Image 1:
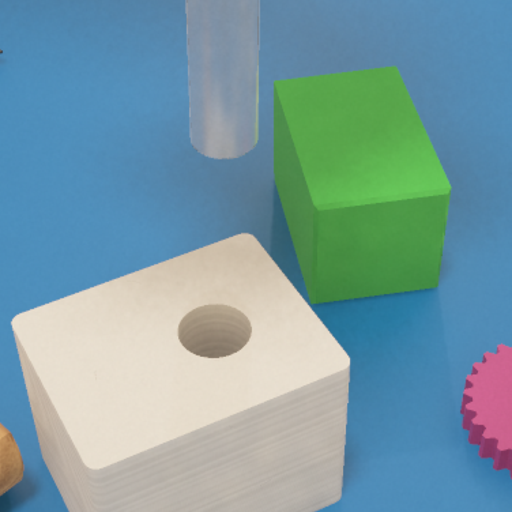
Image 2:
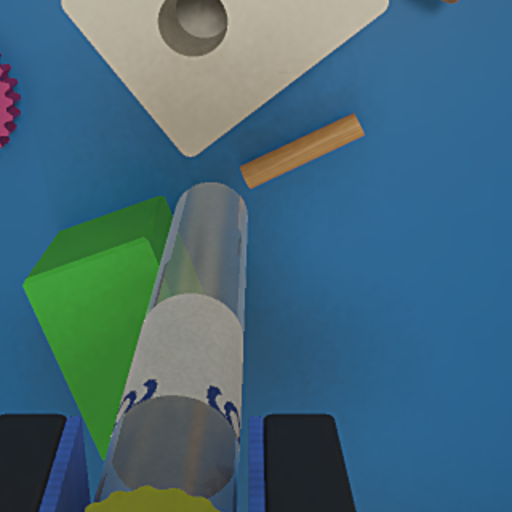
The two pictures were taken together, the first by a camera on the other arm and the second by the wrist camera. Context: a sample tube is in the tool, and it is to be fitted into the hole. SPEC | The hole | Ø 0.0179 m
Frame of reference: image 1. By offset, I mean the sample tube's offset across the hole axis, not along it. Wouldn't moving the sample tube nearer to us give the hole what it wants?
Yes
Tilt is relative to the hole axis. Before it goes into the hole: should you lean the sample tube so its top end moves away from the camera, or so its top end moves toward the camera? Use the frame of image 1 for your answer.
toward
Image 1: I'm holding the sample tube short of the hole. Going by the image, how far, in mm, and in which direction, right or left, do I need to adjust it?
4.5 mm, left
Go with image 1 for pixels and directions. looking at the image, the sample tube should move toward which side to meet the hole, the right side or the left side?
the left side
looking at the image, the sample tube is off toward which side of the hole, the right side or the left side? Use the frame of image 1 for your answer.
the right side
